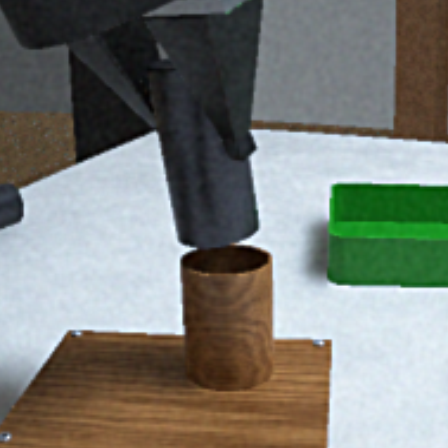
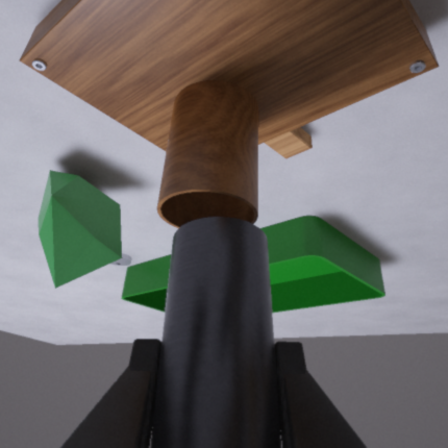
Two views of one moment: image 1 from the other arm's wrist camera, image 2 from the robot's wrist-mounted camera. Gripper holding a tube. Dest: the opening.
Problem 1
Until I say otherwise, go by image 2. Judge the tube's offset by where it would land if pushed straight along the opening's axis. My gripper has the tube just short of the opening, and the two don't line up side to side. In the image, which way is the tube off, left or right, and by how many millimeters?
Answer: Right, 4.8 mm

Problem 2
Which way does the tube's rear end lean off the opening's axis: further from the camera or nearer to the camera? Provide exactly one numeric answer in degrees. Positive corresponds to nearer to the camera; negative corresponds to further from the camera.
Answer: +7

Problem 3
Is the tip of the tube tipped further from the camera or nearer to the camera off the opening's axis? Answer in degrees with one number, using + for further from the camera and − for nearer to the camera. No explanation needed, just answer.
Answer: +7

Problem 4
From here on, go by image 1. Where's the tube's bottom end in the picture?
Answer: [218, 231]

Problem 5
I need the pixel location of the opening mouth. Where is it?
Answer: [226, 259]

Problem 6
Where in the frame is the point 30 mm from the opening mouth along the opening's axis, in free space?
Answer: [224, 179]

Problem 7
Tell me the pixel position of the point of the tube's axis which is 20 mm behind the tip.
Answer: [209, 179]

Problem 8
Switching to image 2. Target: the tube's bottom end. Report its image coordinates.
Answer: [220, 242]

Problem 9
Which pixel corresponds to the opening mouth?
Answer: [207, 214]

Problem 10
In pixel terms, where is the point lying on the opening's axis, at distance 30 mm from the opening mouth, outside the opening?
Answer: [199, 307]

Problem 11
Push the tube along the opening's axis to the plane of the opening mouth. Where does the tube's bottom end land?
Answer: [221, 215]

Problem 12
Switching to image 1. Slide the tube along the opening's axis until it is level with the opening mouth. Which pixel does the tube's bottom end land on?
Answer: [219, 255]

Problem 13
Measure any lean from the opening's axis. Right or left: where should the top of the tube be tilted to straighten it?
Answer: right

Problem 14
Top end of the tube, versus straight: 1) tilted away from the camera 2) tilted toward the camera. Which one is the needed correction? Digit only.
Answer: 1

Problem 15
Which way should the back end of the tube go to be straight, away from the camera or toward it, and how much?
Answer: Away from the camera, 3 degrees.
